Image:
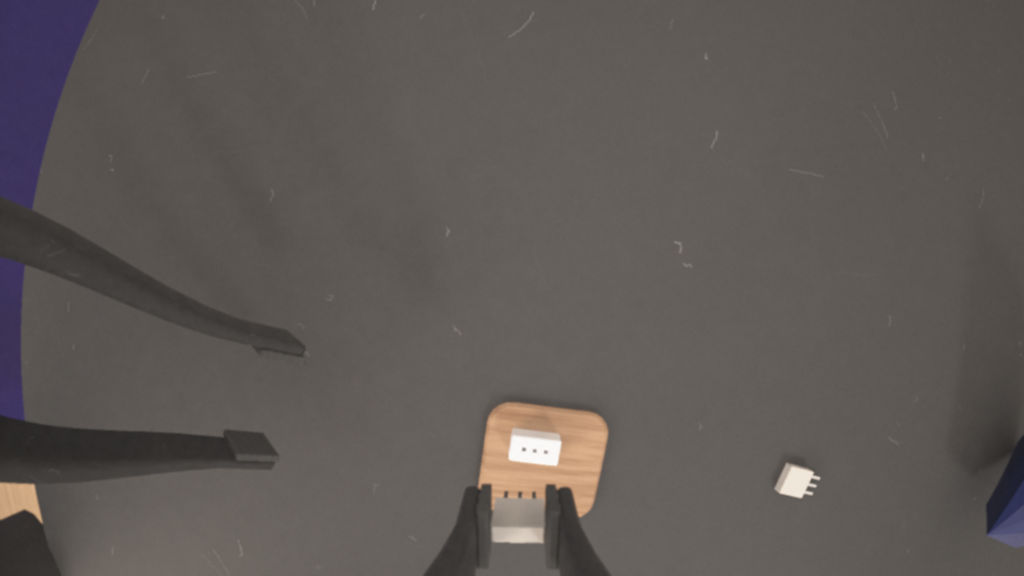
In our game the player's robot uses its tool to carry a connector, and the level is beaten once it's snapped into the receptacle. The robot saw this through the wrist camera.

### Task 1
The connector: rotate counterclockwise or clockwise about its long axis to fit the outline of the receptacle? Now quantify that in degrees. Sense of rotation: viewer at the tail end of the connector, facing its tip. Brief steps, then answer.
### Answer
Across its tip, its midline runs from [504, 492] to [536, 493]
Matched to the receptacle, that would run from [504, 490] to [535, 495]
So it's rolled about 8° counterclockwise
Answer: Clockwise, 8°
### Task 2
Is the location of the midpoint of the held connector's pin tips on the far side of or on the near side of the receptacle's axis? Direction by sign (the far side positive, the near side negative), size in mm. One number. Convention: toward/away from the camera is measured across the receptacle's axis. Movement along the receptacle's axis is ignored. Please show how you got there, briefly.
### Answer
Tip at [520, 493], receptacle at [535, 450]
Gap along the axis ≈ 29.2 mm
Pushed straight in, it lands at [519, 452]
Its miss has a component of 1.1 px to the far side
Scale that way ≈ 2.89 px/mm
Offset = 1.1 / 2.89 = 0.4 mm
Answer: 0.4
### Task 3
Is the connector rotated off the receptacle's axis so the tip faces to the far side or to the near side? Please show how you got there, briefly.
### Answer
Tip at [520, 493]
10 mm back along its center line: [519, 512]
If it were straight, that would be at [520, 511]
The difference has a component of 1.3 px to the far side
At about 3.61 px/mm, that's 1.3 / 3.61 = 0.4 mm
Its tail end leans asin(0.4 / 10) = 2° that way, so its tip points to the near side
Answer: Near side
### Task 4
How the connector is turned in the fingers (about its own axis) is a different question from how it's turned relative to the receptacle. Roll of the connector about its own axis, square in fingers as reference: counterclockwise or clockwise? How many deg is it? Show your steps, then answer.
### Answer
Across its tip, its midline runs from [504, 492] to [536, 493]
Square in the fingers, that would run from [504, 492] to [536, 493]
So it's rolled about 0°
Answer: 0°
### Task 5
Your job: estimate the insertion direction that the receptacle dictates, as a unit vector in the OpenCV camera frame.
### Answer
[0.01, 0.00, 1.00]
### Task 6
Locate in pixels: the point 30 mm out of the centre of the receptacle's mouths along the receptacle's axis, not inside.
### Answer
[539, 492]
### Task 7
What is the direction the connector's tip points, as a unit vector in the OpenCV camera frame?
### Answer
[0.04, -0.04, 1.00]
